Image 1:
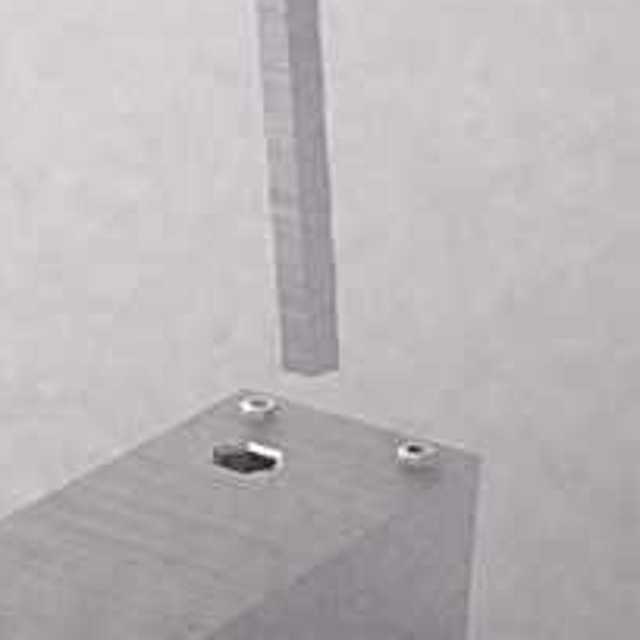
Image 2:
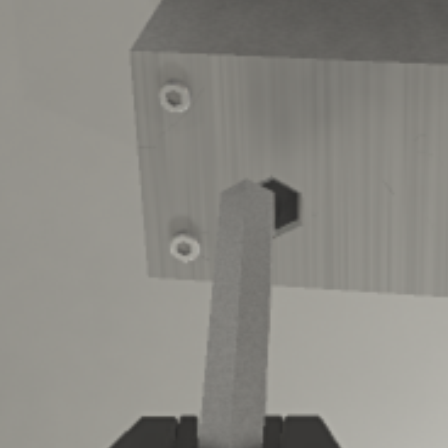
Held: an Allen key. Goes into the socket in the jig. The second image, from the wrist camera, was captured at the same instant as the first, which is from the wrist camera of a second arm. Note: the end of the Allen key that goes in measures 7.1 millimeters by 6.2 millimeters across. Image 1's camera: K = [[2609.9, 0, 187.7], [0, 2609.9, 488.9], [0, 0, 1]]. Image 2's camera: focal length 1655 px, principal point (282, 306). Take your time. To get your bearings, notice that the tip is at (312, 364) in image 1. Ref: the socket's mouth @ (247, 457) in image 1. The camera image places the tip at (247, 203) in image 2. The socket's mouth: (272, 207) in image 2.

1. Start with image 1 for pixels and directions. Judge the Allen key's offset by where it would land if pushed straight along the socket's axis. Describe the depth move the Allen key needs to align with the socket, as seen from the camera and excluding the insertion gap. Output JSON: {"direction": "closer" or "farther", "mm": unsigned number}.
{"direction": "farther", "mm": 3.7}

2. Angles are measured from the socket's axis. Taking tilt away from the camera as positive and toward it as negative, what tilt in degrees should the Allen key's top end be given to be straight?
+7°

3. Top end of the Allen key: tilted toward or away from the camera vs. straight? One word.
toward

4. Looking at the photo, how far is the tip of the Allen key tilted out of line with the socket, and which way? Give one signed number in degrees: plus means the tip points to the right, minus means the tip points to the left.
6°

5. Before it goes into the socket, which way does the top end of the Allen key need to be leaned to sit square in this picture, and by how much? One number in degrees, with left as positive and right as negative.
-6°

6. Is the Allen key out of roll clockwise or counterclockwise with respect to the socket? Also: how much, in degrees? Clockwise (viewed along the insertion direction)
clockwise, 1°

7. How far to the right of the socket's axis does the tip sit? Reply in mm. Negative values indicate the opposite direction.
+6.7

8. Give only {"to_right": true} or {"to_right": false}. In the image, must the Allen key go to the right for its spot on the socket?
{"to_right": false}
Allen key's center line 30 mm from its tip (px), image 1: (295, 109)
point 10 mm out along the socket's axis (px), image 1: (250, 375)
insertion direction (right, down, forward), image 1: [-0.03, 0.91, 0.42]
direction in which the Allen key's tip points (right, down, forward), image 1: [0.08, 0.85, 0.51]
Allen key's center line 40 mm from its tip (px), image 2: (235, 408)
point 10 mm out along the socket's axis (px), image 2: (258, 246)
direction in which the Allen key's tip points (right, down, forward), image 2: [0.01, -0.55, 0.83]
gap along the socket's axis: 13.2 mm
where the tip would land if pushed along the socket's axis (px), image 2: (267, 153)
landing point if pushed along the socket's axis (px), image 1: (306, 474)
